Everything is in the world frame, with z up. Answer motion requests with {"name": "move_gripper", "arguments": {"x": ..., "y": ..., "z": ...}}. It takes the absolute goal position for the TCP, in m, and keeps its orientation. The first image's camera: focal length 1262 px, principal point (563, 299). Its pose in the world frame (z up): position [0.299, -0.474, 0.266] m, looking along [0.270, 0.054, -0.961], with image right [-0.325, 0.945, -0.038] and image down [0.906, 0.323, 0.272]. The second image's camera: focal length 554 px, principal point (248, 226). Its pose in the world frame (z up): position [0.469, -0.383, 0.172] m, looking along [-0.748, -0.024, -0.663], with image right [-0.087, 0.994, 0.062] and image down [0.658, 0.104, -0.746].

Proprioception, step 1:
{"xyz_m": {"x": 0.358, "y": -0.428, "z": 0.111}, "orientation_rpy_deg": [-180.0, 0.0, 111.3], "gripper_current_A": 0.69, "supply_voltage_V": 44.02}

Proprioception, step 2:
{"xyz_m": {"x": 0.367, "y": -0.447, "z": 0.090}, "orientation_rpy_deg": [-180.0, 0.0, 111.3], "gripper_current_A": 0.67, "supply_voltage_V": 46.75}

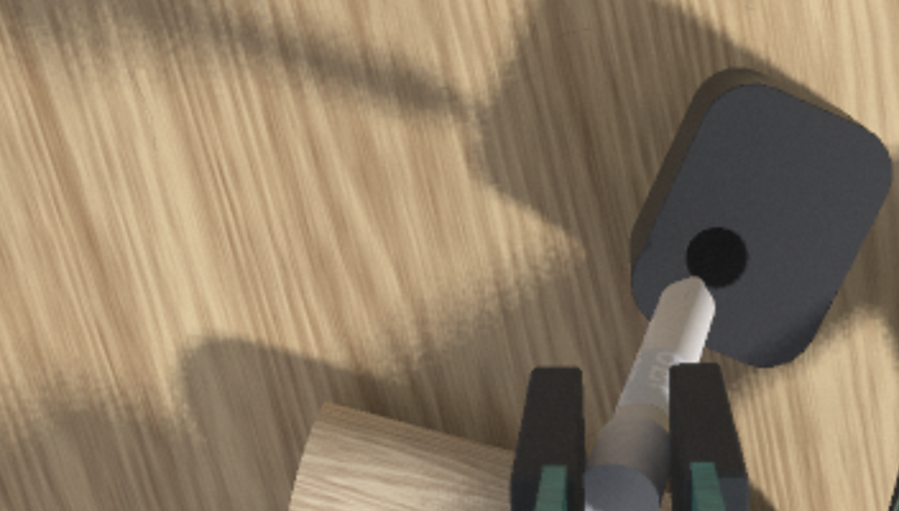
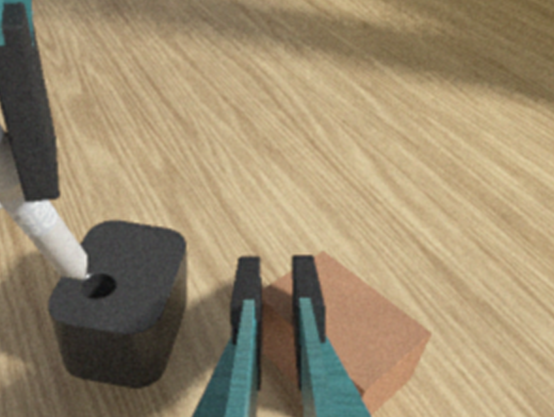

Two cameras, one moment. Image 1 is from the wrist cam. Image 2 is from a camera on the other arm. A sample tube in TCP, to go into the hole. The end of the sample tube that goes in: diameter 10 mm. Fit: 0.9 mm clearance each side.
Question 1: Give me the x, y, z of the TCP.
{"x": 0.367, "y": -0.447, "z": 0.090}
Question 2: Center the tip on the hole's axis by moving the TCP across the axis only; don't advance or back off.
{"name": "move_gripper", "arguments": {"x": 0.363, "y": -0.444, "z": 0.090}}
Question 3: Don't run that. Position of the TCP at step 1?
{"x": 0.358, "y": -0.428, "z": 0.111}
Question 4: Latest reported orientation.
[-180.0, 0.0, 111.3]
